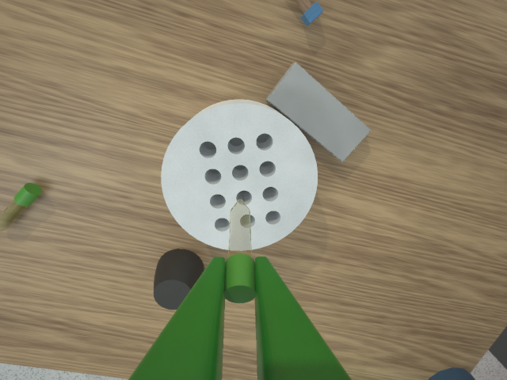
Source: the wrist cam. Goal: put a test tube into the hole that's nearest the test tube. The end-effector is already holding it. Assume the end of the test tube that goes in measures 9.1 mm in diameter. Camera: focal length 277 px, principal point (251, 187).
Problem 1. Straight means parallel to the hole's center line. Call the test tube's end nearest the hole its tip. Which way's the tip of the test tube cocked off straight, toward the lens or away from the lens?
Toward
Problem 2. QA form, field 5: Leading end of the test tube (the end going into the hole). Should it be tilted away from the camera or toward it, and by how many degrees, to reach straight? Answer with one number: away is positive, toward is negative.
17°
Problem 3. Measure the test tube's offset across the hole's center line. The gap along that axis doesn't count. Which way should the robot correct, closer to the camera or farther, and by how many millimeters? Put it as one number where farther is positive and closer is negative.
-2 mm
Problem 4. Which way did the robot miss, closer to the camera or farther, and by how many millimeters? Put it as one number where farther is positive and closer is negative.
+2 mm
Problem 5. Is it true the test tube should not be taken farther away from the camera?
Yes
